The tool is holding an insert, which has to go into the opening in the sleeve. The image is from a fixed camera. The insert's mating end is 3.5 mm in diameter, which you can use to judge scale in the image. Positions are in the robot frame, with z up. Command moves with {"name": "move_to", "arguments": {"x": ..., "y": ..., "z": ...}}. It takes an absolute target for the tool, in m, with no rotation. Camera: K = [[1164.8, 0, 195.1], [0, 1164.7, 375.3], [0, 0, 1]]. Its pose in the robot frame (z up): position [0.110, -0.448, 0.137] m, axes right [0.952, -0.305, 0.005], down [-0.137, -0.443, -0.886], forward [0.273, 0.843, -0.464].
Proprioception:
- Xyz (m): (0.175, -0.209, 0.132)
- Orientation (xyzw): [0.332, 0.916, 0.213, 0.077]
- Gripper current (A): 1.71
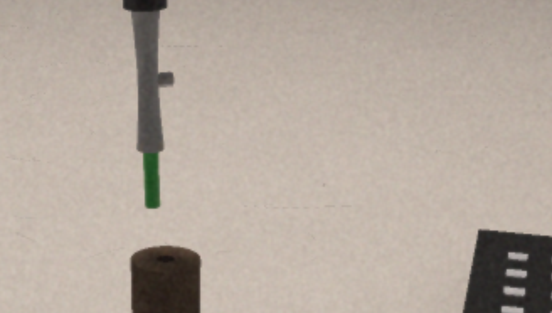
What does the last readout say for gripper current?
1.71 A

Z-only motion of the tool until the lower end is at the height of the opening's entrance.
{"name": "move_to", "arguments": {"x": 0.175, "y": -0.209, "z": 0.120}}
